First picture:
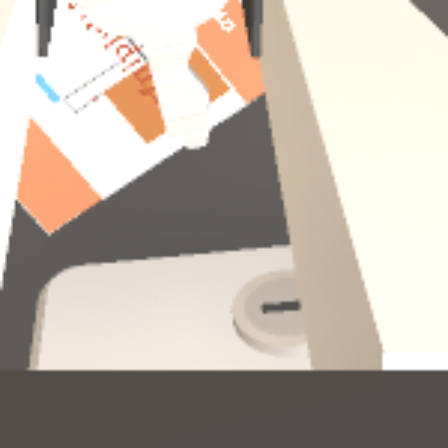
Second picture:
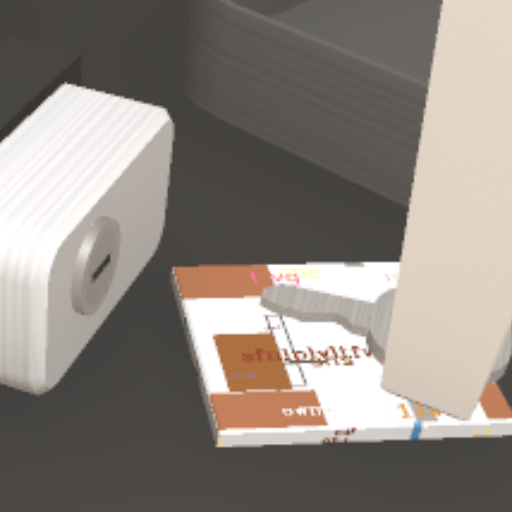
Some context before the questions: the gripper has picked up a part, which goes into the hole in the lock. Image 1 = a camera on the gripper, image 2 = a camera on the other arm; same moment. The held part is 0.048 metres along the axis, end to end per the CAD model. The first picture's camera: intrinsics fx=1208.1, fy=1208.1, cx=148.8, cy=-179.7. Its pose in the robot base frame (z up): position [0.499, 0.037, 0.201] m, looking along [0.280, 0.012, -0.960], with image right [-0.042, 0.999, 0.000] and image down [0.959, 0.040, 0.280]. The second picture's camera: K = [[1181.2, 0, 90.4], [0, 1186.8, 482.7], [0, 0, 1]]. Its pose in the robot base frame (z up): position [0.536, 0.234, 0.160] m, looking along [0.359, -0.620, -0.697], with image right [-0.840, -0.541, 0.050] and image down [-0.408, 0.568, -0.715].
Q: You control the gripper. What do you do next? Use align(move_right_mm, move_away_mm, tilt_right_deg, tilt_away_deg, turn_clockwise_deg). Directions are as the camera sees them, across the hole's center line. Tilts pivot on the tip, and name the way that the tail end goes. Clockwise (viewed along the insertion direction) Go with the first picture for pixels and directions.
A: align(12.2, -4.4, 7, 0, 0)
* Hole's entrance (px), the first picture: (288, 306)
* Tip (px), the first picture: (198, 144)
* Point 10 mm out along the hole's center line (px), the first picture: (283, 255)
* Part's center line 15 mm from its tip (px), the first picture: (177, 64)
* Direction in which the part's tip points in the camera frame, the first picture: [0.23, 0.93, 0.27]
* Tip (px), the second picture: (261, 296)
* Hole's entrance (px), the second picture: (101, 268)
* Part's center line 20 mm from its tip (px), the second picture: (362, 318)
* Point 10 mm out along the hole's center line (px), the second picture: (148, 282)
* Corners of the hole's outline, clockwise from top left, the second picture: (110, 251), (110, 261), (91, 285), (92, 274)
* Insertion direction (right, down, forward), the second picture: [-0.91, -0.32, 0.26]
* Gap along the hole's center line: 29.7 mm
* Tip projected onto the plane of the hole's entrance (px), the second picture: (123, 256)
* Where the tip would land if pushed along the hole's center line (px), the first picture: (215, 295)

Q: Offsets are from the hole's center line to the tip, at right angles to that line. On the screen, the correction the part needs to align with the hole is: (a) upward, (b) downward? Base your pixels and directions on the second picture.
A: (b) downward

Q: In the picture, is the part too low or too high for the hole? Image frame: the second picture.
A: It's too high in the picture.
